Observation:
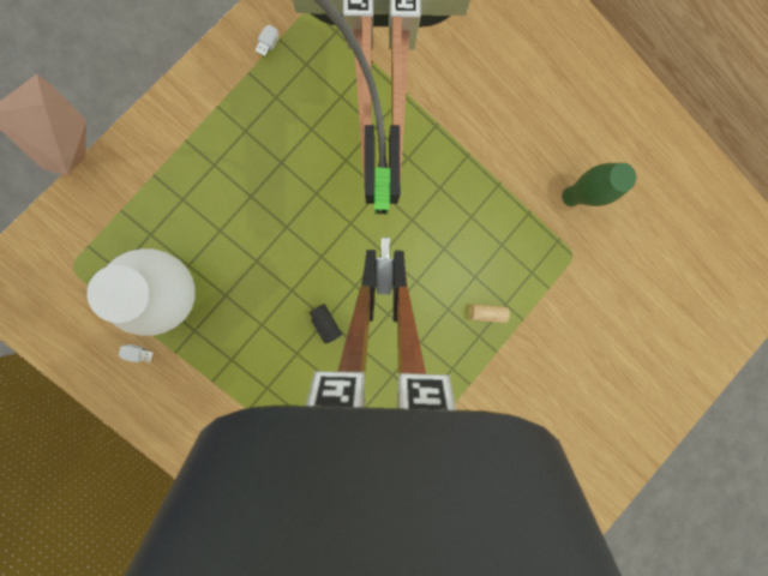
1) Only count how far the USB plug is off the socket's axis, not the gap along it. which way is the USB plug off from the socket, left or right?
right
